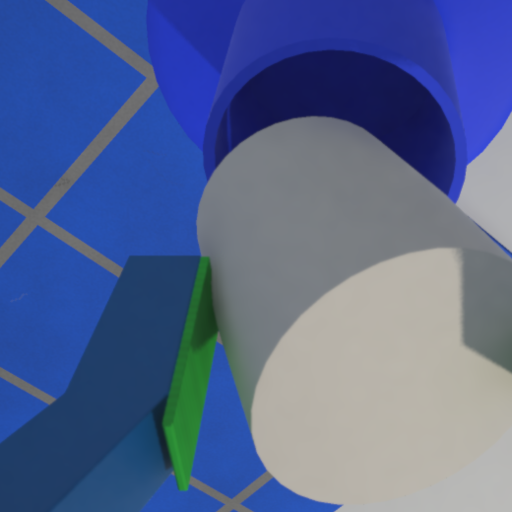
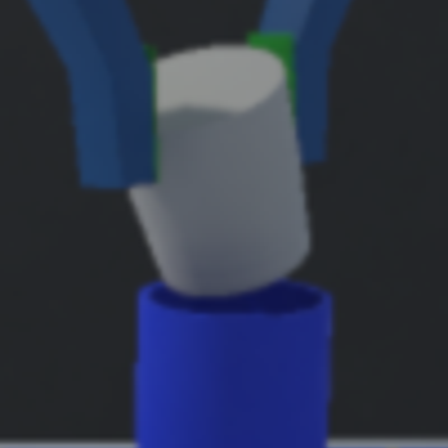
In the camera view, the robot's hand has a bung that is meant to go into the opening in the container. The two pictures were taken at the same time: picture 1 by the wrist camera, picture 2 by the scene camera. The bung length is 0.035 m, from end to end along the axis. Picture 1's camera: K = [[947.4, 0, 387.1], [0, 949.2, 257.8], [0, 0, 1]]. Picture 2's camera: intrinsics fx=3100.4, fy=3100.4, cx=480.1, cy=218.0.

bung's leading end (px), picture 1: (301, 213)
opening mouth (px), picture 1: (335, 163)
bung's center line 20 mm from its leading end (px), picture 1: (356, 301)
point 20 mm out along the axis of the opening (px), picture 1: (331, 248)
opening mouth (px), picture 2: (235, 296)
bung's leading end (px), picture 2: (236, 257)
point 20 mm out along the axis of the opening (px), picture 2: (238, 189)
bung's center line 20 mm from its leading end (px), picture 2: (212, 162)
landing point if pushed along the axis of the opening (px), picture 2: (235, 289)
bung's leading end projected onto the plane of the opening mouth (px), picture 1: (304, 190)

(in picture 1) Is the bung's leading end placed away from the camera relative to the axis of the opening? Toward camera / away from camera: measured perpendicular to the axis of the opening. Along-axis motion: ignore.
yes

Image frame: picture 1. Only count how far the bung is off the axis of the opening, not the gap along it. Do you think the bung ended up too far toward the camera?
No

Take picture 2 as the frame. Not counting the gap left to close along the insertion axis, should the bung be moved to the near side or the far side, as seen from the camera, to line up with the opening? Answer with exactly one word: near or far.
near

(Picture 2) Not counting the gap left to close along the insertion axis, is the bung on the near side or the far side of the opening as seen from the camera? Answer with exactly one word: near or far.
far
